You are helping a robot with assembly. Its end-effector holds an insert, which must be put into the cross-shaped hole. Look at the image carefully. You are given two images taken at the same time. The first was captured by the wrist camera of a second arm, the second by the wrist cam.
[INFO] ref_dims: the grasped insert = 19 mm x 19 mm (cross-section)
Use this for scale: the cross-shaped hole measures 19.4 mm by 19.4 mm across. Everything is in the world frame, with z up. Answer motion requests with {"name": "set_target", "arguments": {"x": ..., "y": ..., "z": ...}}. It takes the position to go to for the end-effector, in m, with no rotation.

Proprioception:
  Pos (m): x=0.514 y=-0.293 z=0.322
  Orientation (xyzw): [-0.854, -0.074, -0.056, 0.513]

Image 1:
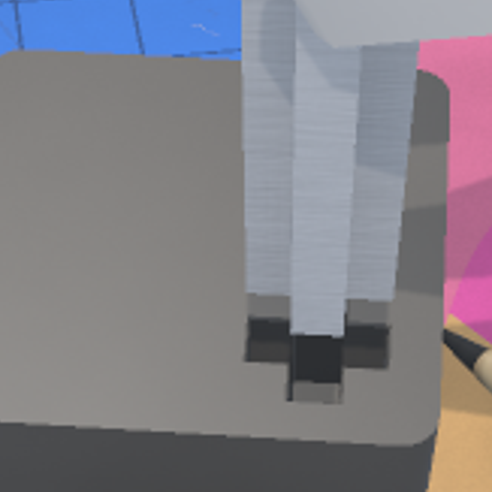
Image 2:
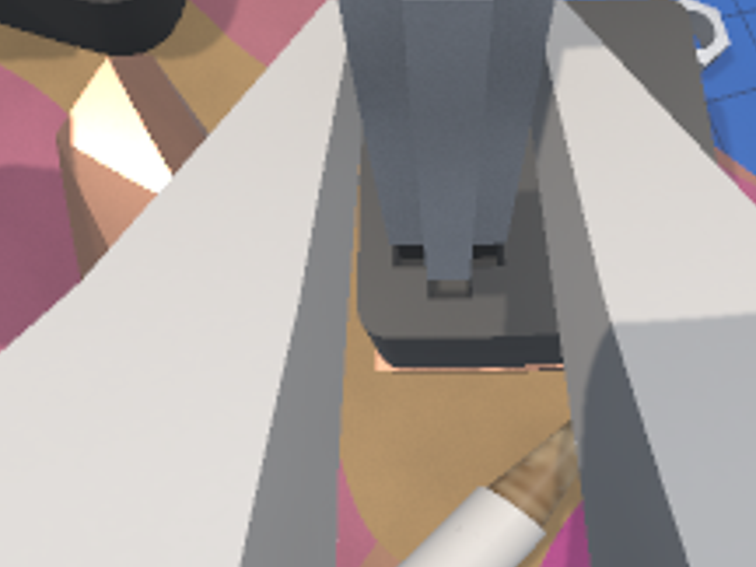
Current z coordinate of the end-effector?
0.322
